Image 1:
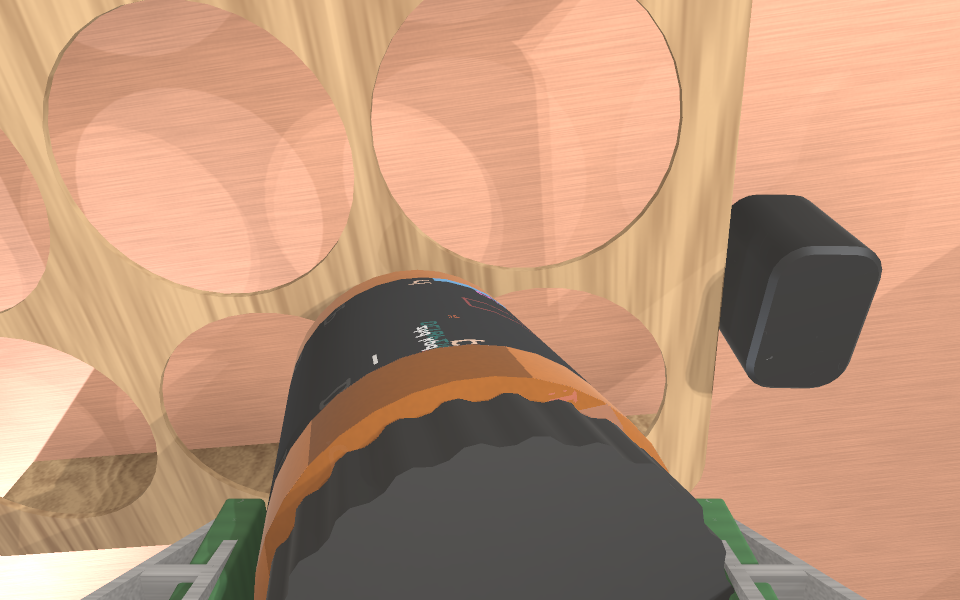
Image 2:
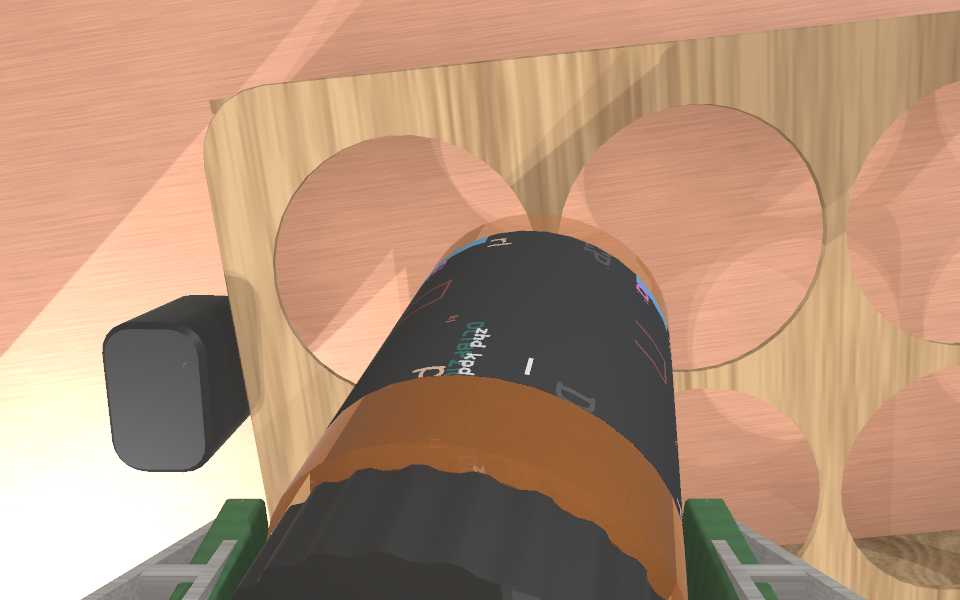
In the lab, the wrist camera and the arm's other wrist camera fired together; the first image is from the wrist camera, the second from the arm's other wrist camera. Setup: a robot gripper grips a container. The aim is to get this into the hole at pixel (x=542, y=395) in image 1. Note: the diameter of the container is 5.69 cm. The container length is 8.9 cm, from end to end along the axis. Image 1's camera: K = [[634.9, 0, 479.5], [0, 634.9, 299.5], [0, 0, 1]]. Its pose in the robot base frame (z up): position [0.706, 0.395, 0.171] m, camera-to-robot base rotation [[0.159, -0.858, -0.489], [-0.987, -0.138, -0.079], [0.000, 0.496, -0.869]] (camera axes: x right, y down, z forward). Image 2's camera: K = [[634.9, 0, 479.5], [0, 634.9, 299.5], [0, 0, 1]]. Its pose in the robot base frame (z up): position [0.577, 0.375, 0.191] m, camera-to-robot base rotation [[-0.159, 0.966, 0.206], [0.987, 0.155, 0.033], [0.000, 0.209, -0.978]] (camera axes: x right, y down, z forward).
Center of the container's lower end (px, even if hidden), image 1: (414, 384)
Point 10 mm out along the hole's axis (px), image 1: (546, 420)
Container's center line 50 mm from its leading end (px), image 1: (450, 487)
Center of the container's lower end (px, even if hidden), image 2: (541, 325)
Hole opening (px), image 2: (406, 272)
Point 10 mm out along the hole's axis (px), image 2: (401, 279)
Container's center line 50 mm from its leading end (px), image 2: (500, 477)
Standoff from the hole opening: 9.5 mm
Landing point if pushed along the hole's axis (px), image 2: (538, 316)
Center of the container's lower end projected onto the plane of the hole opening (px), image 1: (417, 361)

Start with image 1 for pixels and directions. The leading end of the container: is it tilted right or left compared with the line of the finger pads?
Left

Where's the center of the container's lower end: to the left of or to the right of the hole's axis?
Left

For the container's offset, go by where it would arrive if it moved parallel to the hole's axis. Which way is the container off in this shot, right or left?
It's off to the left.

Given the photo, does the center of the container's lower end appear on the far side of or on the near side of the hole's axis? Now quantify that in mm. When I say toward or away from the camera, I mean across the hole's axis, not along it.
Near side, 11.2 mm

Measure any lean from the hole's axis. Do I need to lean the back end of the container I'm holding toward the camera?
No.

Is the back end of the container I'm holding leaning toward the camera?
Yes.

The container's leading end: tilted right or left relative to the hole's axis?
Left

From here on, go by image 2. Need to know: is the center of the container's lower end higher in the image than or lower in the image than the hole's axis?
Lower

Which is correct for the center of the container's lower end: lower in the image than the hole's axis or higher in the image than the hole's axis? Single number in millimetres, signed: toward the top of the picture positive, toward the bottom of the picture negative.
-11.1
